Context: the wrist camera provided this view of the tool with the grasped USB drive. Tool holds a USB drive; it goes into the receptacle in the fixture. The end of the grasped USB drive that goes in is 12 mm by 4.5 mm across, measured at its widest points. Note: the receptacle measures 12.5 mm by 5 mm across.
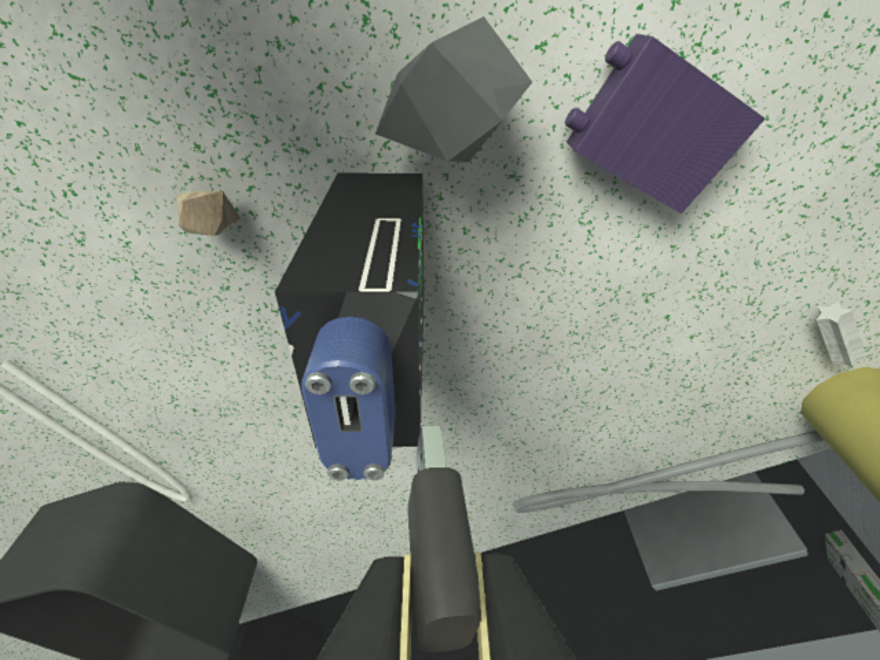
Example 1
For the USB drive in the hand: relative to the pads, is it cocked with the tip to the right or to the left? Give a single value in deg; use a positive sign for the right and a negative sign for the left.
-6

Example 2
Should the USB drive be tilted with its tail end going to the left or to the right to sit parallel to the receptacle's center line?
Left

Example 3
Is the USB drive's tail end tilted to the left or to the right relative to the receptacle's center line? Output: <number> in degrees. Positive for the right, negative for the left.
+6

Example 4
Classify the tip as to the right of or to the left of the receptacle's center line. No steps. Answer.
Right

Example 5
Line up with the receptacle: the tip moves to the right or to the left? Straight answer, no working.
Left

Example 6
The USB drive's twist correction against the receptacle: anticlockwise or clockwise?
The twist correction is anticlockwise.

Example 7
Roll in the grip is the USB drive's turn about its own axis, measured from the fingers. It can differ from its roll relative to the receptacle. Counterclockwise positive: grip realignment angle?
+9°

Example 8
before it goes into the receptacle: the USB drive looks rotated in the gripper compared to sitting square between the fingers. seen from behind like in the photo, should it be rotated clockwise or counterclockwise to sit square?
counterclockwise

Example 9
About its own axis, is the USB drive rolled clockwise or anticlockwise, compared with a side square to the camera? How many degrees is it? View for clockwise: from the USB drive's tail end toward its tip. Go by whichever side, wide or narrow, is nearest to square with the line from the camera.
11 degrees clockwise
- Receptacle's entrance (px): (348, 414)
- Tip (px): (427, 442)
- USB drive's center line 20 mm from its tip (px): (437, 528)
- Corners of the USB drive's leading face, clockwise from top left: (420, 425), (441, 425), (434, 458), (415, 458)
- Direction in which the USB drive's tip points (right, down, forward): [-0.11, -0.61, 0.78]
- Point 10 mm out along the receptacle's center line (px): (341, 448)
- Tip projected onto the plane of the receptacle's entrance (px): (427, 413)
